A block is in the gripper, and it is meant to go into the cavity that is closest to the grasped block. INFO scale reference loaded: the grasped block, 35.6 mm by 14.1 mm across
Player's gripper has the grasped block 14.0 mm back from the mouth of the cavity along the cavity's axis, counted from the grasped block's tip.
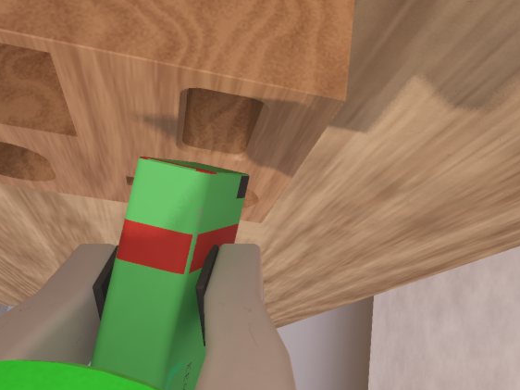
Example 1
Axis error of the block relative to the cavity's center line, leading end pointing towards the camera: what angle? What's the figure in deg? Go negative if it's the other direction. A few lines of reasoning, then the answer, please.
If it were straight, the block would be seen about 71° from end-on
It's seen about 92° from end-on
Its tail end leans 92 - 71 = 21° further from the camera, so its leading end points nearer to the camera
Answer: 21
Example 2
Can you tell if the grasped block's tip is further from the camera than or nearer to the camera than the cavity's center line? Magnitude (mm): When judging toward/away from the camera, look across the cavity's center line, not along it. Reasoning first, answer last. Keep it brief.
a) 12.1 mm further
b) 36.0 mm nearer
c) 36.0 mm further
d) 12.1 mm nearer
Leading end at (201, 166), cavity at (218, 129)
Gap along the axis ≈ 14.0 mm
Pushed straight in, it lands at (212, 106)
Its miss has a component of 20.8 px nearer to the camera
Scale that way ≈ 1.72 px/mm
Offset = 20.8 / 1.72 = 12.1 mm
Answer: d
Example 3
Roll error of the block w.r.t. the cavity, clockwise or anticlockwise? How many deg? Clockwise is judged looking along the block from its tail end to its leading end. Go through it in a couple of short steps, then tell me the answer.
Across its leading end, its midline runs from (169, 159) to (233, 173)
Matched to the cavity, that would run from (167, 159) to (234, 173)
So it's rolled about 17° anticlockwise
Answer: Anticlockwise, 17°
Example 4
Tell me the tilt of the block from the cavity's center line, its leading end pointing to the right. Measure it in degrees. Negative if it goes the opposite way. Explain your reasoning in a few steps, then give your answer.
Leading end at (201, 166)
30 mm back along its center line: (168, 306)
If it were straight, that would be at (175, 312)
The difference has a component of 8.0 px to the left
At about 5.11 px/mm, that's 8.0 / 5.11 = 1.6 mm
Its tail end leans asin(1.6 / 30) = 3° that way, so its leading end points to the right
Answer: 3
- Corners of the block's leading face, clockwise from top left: (134, 155), (196, 162), (252, 174), (208, 172)
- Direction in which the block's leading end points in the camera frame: [0.22, -0.98, 0.03]
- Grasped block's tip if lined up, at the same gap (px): (209, 184)
